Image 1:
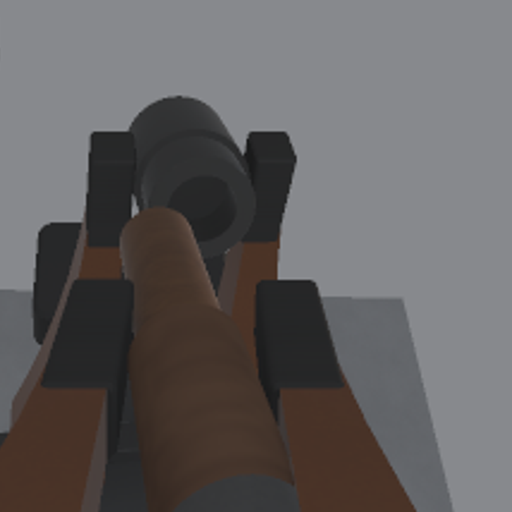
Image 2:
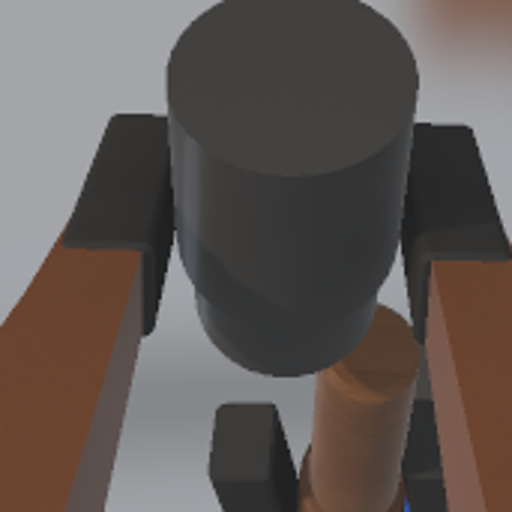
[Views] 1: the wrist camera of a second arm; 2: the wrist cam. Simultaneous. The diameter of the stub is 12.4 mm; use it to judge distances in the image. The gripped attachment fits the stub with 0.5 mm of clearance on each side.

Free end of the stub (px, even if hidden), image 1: (155, 238)
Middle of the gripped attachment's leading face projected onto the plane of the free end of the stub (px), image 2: (284, 345)
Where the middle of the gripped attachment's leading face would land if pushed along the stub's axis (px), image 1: (214, 237)
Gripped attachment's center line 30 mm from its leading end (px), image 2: (291, 105)
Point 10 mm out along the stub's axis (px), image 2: (375, 298)
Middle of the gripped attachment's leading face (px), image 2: (286, 286)
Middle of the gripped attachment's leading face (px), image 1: (202, 209)
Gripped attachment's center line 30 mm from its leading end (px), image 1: (179, 153)
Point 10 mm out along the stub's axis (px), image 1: (149, 214)
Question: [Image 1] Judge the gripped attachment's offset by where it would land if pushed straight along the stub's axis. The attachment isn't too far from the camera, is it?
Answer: Yes, it is.
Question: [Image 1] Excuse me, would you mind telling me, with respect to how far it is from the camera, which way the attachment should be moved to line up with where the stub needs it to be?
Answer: Nearer the camera
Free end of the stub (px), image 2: (369, 346)
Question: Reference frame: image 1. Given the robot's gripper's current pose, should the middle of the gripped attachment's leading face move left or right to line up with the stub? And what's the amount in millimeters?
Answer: Left, 10 mm
